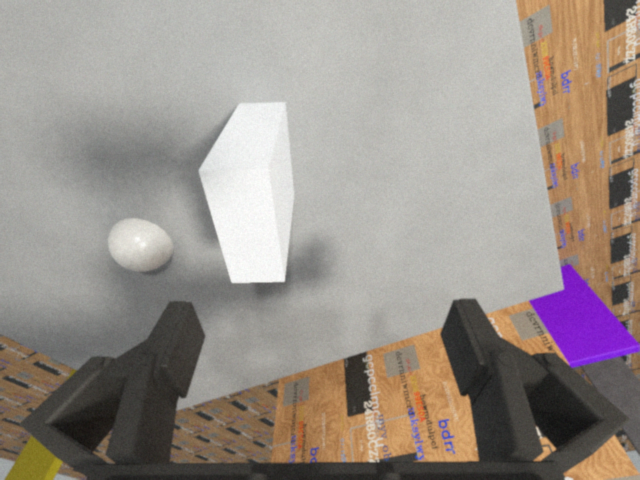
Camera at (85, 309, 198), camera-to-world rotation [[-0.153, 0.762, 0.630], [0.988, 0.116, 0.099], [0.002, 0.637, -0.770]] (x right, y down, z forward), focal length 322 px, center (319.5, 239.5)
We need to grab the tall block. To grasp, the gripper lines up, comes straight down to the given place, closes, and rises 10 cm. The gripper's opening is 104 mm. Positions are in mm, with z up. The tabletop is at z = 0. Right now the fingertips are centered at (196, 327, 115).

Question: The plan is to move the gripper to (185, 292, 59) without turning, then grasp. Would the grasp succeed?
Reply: Yes
